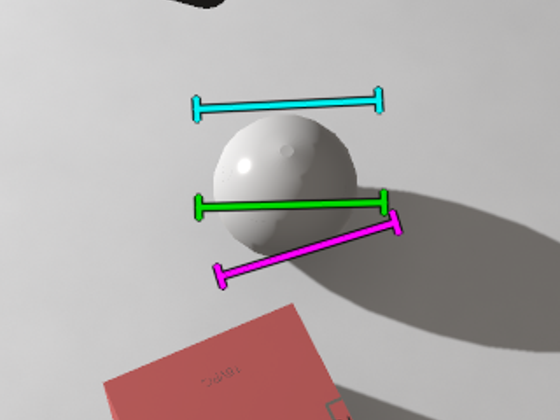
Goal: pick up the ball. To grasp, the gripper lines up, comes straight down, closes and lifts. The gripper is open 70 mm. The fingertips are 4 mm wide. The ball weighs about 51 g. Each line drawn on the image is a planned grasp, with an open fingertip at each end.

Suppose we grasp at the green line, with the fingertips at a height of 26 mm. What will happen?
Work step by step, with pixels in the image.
Open fingertips: (198, 207) and (384, 202)
Way in: clear.
The fingers overlap it by 28 mm from their tips.
Width at the pads: 53 mm
Once gripped, the pads press on it about 10° from head-on.
Weight: about 51 g
Center of mass: (285, 186), 7 mm horizontally from the middle of where it's gripped
The pads can hold that.
Answer: It's held firmly, and lifts cleanly.
